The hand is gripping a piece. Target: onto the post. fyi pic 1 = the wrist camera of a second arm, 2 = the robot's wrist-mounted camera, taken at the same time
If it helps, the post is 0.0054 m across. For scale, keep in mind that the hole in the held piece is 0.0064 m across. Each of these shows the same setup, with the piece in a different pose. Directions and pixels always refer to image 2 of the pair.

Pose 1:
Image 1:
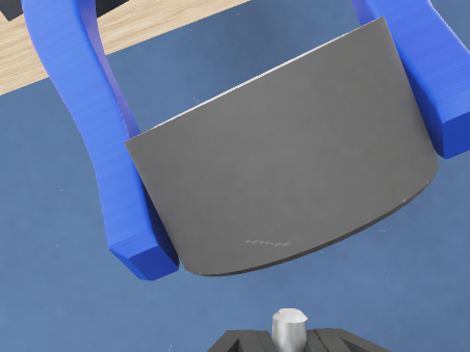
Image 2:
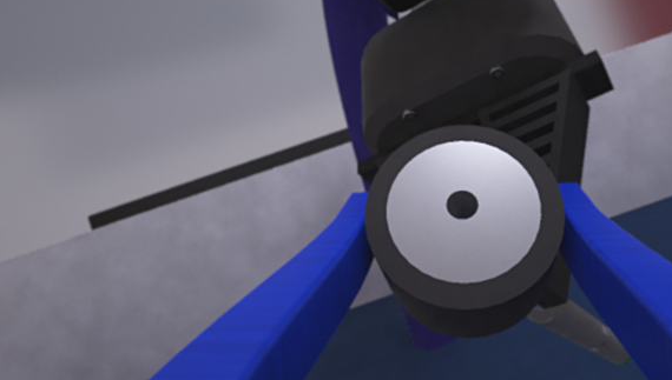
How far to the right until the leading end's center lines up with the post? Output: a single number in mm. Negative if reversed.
1.0
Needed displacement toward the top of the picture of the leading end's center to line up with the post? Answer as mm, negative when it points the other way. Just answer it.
-3.1
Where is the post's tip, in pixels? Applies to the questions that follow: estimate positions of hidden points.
(499, 277)

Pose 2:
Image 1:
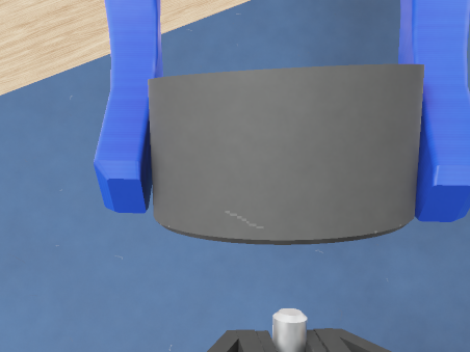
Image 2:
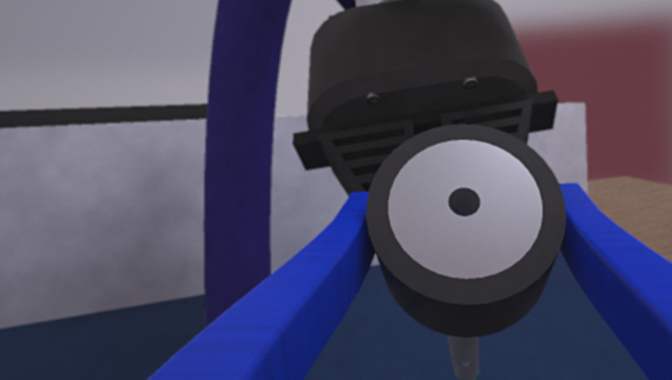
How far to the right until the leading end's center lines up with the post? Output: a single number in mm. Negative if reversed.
-2.5
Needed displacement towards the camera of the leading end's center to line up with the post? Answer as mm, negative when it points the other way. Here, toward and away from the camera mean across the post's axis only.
-0.4
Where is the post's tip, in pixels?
(455, 270)

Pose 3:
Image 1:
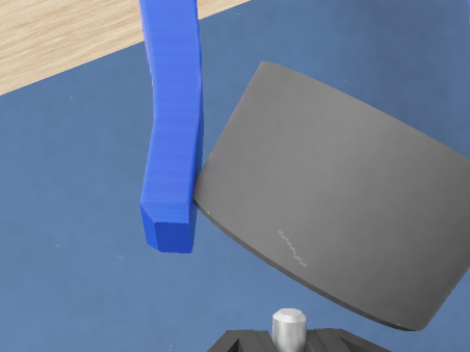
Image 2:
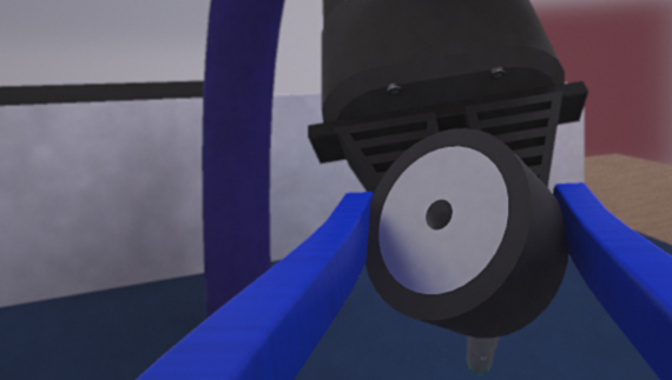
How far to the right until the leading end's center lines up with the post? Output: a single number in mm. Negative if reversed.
1.8
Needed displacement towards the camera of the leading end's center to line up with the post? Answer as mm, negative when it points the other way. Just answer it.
4.0
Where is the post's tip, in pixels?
(490, 277)

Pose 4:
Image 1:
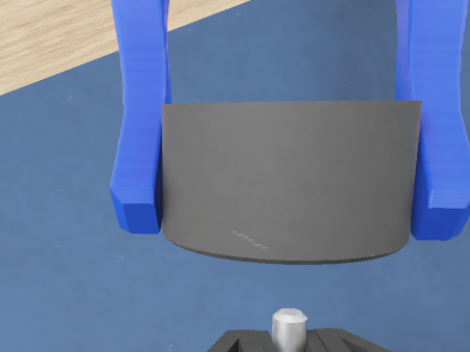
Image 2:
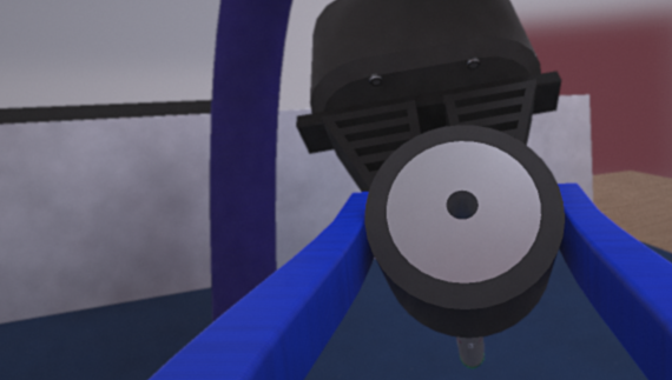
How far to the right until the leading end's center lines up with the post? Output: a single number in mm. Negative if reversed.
-1.5
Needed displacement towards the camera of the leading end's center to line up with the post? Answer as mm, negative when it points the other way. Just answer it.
-5.0
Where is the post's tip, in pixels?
(459, 246)

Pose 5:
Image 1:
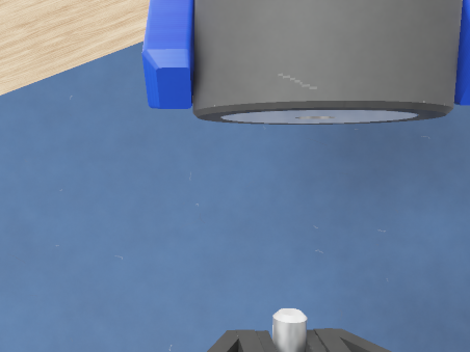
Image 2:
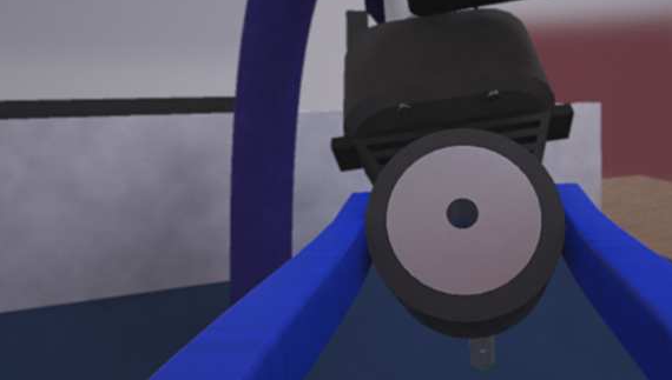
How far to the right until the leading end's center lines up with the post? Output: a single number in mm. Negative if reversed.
3.2
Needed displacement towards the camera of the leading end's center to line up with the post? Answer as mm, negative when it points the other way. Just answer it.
-6.2
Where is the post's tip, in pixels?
(479, 266)
